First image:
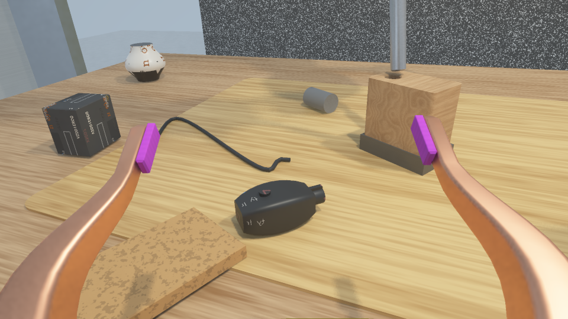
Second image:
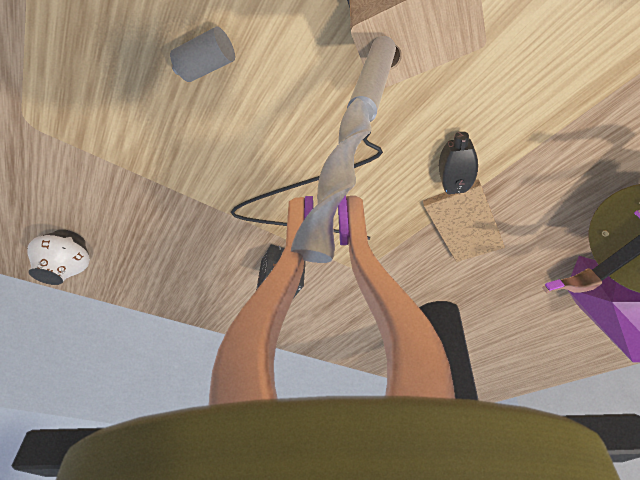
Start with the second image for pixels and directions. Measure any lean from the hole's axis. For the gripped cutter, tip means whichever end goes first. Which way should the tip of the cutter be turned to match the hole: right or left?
Left

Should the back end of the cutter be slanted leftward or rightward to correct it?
It should be slanted rightward.

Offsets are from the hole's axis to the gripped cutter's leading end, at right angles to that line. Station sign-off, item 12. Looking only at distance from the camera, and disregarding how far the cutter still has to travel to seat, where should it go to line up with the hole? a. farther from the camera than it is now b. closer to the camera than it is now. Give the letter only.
a

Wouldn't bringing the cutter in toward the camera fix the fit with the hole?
No

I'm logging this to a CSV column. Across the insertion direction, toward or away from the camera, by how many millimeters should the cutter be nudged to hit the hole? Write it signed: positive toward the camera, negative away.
-6

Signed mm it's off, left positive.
1 mm

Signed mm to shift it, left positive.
-1 mm
